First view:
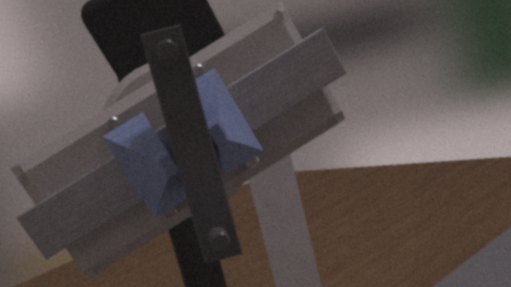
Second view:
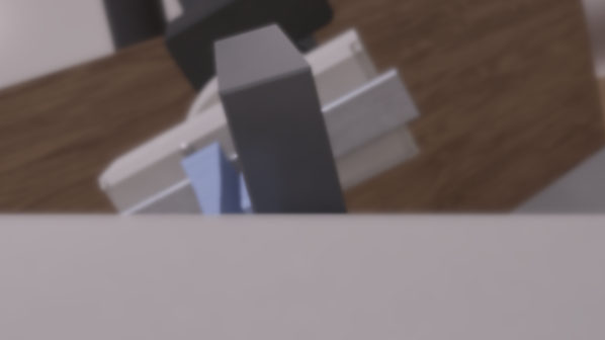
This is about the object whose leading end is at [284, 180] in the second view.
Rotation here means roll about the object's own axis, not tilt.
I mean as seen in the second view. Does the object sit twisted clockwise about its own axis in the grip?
No
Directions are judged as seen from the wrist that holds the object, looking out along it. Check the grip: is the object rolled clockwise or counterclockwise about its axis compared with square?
Counterclockwise
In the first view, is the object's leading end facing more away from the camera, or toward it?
Toward
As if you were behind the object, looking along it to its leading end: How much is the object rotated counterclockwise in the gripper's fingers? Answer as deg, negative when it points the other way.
16.4
